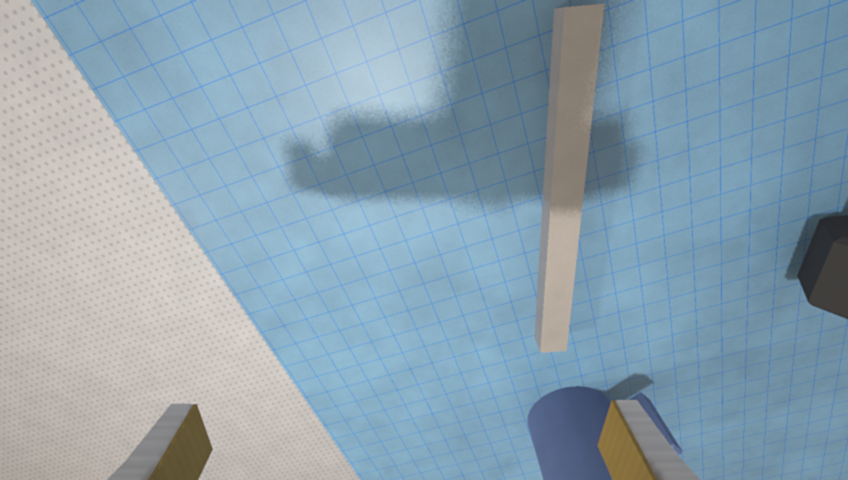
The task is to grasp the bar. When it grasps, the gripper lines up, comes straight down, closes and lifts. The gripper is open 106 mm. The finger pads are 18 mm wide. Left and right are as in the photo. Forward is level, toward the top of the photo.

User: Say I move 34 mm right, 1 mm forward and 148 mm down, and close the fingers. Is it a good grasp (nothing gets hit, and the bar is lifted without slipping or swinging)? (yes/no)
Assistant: no
